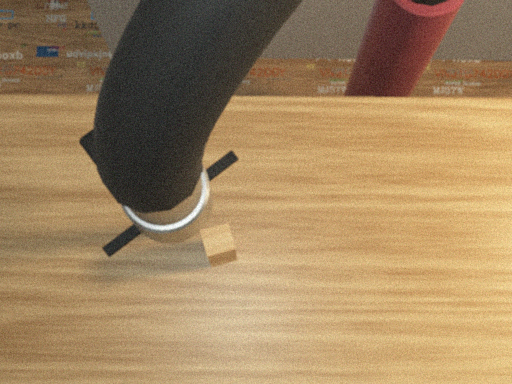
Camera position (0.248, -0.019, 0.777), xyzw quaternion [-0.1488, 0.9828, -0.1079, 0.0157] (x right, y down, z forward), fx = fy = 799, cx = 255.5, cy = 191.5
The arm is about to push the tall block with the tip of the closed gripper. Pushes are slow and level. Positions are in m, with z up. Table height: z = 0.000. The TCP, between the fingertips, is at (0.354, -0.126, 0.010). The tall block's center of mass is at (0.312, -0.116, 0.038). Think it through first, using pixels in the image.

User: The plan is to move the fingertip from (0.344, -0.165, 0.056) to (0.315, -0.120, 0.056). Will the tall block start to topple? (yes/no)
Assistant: Center of mass: (219, 246)
Path: (202, 183) to (217, 238)
The push is 0.056 m up, and the edge of the base is 0.012 m past the center of mass.
Tipping takes table friction over about 0.2, and most tables have more.
Answer: yes
